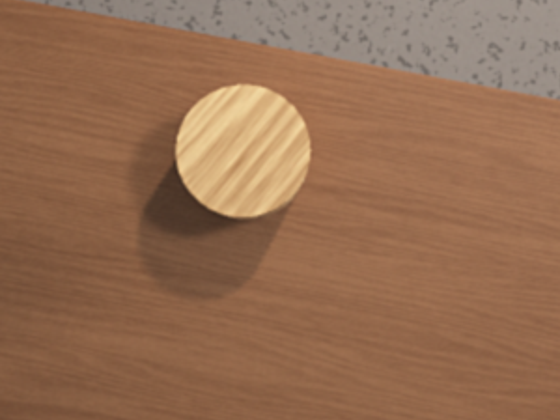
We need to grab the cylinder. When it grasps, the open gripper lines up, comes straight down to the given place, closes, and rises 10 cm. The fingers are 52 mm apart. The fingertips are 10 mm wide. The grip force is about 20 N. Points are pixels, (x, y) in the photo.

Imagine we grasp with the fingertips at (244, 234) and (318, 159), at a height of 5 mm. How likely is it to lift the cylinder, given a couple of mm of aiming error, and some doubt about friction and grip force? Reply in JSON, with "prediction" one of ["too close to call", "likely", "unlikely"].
{"prediction": "unlikely"}
